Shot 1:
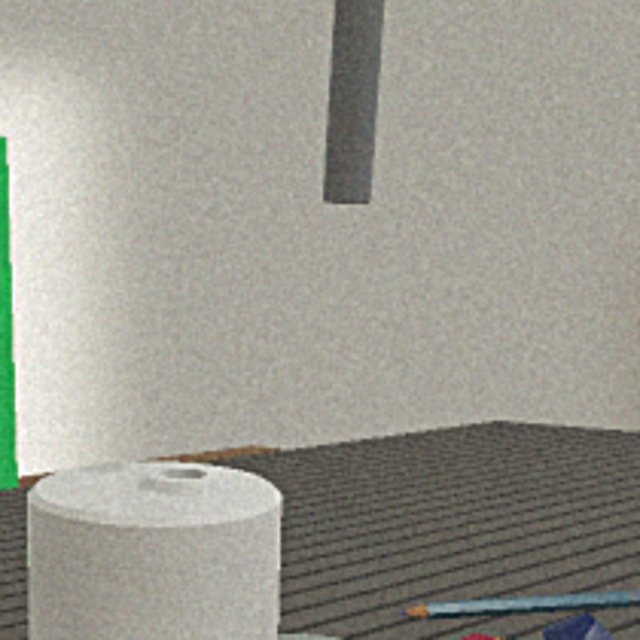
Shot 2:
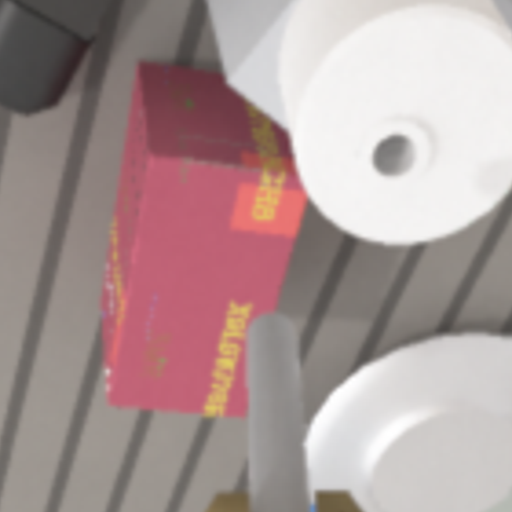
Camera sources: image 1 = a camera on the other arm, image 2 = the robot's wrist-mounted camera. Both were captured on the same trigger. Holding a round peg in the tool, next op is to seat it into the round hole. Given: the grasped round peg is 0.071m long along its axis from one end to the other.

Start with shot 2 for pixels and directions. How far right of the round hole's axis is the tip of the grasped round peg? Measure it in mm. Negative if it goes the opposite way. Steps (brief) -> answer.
Tip at (271, 333), round hole at (394, 156)
Gap along the axis ≈ 47.8 mm
Pushed straight in, it lands at (251, 192)
Its miss has a component of 148.0 px left
Scale that way ≈ 5.43 px/mm
Offset = 148.0 / 5.43 = 27.3 mm
Answer: -27.3

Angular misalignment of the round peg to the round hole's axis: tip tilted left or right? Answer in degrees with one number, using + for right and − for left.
2

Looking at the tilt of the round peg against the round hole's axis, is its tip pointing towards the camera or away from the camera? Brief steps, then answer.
If it were straight, the round peg would be seen about 34° from end-on
It's seen about 30° from end-on
Its tail end leans 34 - 30 = 4° towards the camera, so its tip points away from the camera
Answer: away
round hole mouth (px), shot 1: (183, 473)
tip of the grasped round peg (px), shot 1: (346, 202)
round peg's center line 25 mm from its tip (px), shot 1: (356, 42)
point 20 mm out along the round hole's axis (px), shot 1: (185, 362)
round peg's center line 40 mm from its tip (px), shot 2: (279, 487)
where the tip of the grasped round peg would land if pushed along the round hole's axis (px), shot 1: (335, 485)

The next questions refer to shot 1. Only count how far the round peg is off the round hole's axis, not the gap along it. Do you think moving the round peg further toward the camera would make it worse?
Yes
